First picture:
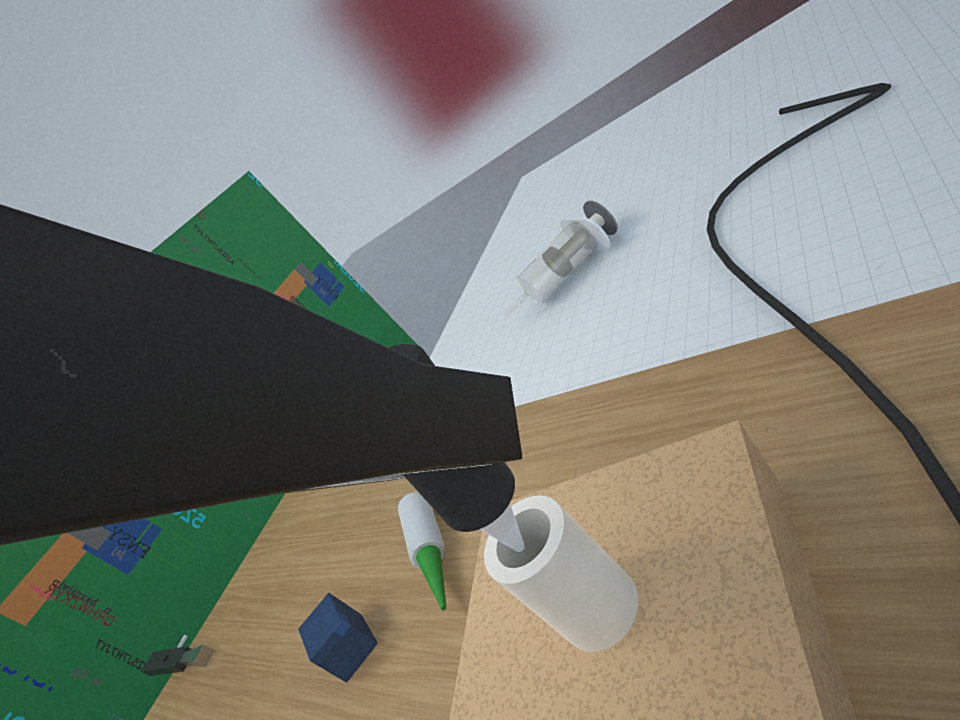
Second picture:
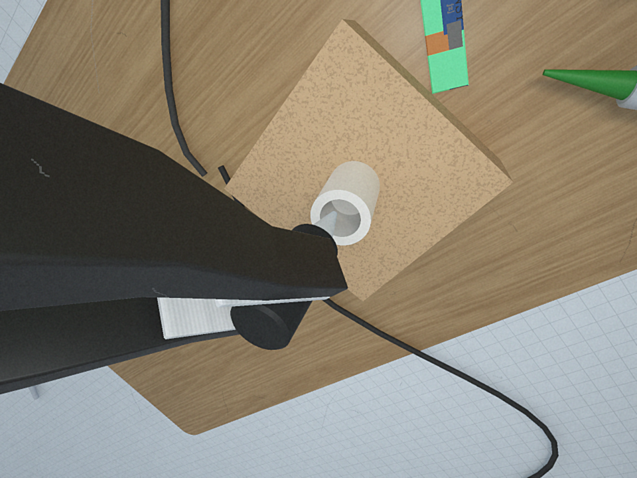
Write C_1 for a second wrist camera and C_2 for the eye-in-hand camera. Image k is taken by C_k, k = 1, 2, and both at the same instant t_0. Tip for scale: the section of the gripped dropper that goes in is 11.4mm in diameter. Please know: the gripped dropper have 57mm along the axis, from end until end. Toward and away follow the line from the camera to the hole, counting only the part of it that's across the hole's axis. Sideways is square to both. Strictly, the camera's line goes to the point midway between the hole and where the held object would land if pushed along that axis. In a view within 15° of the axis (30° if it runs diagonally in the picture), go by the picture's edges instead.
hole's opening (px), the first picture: (522, 537)
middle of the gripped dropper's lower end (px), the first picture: (520, 547)
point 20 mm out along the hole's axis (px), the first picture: (469, 488)
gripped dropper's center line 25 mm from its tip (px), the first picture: (467, 482)
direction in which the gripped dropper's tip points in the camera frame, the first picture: [0.46, 0.71, 0.54]
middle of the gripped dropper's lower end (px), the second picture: (334, 213)
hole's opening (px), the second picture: (340, 218)
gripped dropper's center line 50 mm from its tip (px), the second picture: (270, 310)
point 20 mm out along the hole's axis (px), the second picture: (328, 245)
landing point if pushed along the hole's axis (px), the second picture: (334, 213)
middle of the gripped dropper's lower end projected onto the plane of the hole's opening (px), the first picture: (521, 548)

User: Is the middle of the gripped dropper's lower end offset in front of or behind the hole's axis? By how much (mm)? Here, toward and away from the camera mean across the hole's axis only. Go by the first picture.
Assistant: in front, 1.9 mm

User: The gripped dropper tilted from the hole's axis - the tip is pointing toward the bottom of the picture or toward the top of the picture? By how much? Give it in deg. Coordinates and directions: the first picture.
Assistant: down, 6°

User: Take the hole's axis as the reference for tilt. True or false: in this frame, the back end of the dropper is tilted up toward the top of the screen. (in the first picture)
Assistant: True

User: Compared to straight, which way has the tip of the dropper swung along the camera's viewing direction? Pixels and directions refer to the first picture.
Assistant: Away from the camera

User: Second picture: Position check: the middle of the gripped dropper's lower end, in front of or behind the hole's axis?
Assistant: in front

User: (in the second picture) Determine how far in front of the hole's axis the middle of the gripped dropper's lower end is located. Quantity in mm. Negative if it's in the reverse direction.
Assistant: 1.0

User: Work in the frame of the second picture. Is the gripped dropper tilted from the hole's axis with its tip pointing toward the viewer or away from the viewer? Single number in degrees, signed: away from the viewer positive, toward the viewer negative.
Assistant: -9

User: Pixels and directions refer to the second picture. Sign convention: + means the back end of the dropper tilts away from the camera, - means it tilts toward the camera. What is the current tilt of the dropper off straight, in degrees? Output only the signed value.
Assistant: +9
